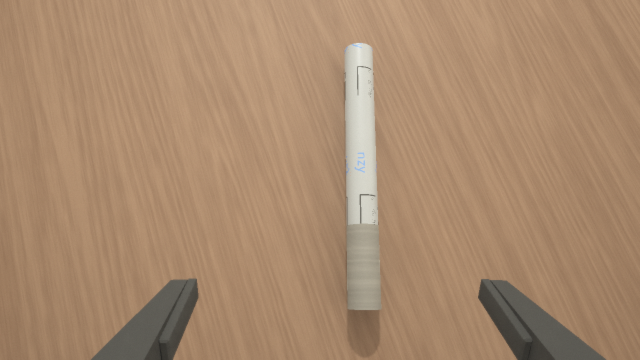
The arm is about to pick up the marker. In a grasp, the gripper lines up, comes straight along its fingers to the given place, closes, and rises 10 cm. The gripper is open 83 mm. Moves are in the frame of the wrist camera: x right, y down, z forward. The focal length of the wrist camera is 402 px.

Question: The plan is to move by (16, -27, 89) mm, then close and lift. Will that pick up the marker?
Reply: Yes

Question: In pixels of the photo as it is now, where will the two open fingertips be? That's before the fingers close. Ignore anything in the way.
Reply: (282, 188) and (442, 190)

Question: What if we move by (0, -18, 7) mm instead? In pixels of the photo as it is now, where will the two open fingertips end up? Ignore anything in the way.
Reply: (205, 224) and (470, 225)

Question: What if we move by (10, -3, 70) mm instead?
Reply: (265, 240) and (441, 241)

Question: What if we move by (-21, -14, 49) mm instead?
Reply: (184, 220) and (383, 222)

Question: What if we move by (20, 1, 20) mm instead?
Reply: (273, 276) and (512, 276)

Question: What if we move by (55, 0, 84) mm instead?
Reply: (359, 242) and (522, 243)
